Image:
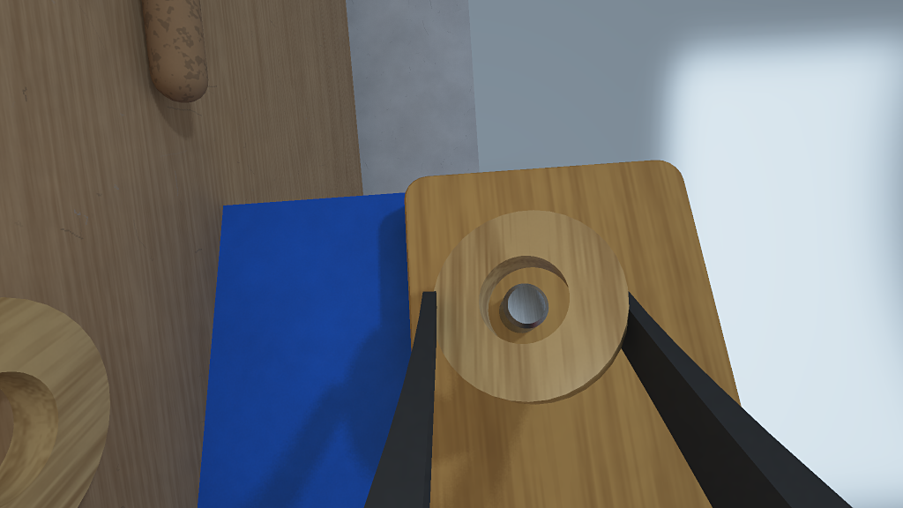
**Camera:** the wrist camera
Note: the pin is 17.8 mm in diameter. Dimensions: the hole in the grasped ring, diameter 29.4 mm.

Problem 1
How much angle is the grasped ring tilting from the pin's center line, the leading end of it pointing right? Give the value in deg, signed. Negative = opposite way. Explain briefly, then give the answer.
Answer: Leading end at [529, 307]
10 mm back along its center line: [523, 299]
If it were straight, that would be at [534, 302]
The difference has a component of 10.6 px left
At about 3.1 px/mm, that's 10.6 / 3.1 = 3.4 mm
Its rear end leans asin(3.4 / 10) = 20° that way, so its leading end points right
So: +20

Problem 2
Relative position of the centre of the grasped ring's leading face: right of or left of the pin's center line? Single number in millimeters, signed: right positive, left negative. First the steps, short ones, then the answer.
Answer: Leading end at [529, 307], pin at [526, 304]
Gap along the axis ≈ 17.6 mm
Pushed straight on, it lands at [521, 315]
Its miss has a component of 5.1 px left
Scale that way ≈ 2.6 px/mm
Offset = 5.1 / 2.6 = 2.0 mm
So: -2.0

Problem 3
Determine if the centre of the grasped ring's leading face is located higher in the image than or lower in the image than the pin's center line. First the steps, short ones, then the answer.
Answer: Leading end at [529, 307], pin at [526, 304]
Gap along the axis ≈ 17.6 mm
Pushed straight on, it lands at [521, 315]
Its miss has a component of 10.4 px down in the image
Scale that way ≈ 2.59 px/mm
Offset = 10.4 / 2.59 = 4.0 mm
So: lower

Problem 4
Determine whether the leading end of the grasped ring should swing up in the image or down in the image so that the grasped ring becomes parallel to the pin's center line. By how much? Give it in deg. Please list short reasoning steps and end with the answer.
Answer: Leading end at [529, 307]
10 mm back along its center line: [523, 299]
If it were straight, that would be at [534, 302]
The difference has a component of 3.2 px up in the image
At about 3.06 px/mm, that's 3.2 / 3.06 = 1.0 mm
Its rear end leans asin(1.0 / 10) = 6° that way, so its leading end points down in the image
So: up, 6 deg
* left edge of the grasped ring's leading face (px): [444, 315]
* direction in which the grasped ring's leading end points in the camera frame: [0.35, 0.37, 0.86]
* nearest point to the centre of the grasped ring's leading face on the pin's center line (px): [534, 295]
